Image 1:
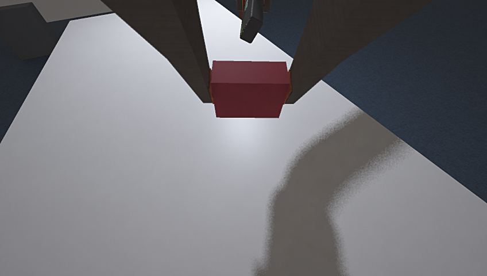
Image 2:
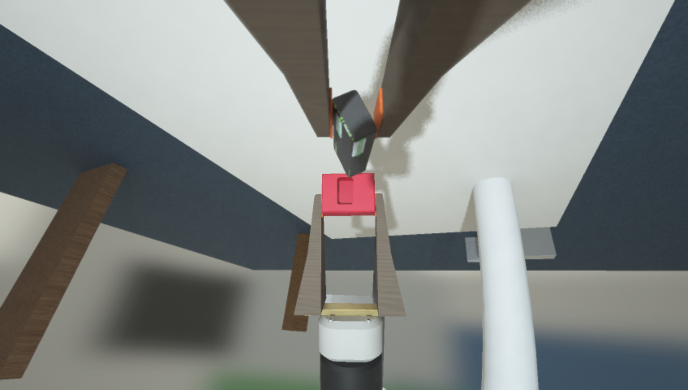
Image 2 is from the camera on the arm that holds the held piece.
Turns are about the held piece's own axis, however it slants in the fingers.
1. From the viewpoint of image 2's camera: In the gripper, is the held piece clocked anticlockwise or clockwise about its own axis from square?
Anticlockwise
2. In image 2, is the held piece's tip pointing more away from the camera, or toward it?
Away
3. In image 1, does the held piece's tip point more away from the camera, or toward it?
Toward
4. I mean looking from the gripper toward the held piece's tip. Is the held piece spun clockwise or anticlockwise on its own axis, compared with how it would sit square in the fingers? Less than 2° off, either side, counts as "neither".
Anticlockwise
